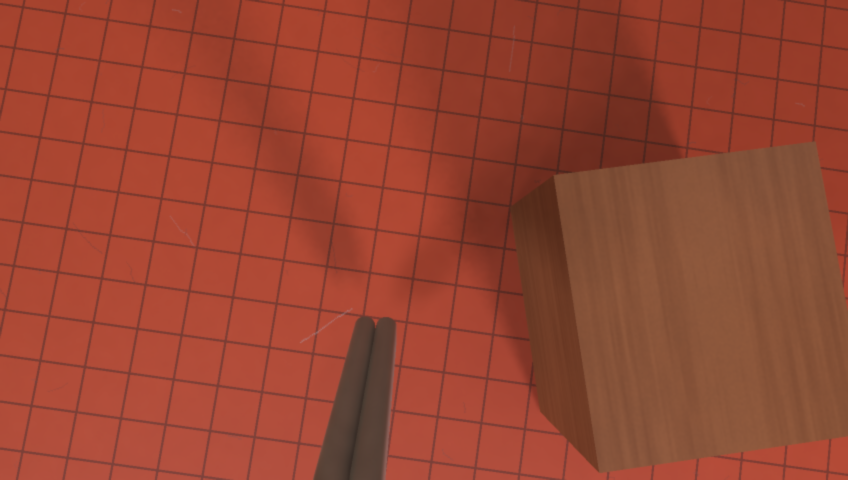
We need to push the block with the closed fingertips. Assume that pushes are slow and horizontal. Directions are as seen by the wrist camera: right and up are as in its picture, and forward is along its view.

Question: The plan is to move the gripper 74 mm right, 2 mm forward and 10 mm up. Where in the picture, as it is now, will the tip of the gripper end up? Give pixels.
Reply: (627, 298)

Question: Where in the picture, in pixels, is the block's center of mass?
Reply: (655, 298)

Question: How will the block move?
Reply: It slides along with almost no turn.

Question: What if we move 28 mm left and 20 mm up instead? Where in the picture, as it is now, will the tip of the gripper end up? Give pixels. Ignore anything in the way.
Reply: (278, 264)

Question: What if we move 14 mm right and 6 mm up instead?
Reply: (425, 310)
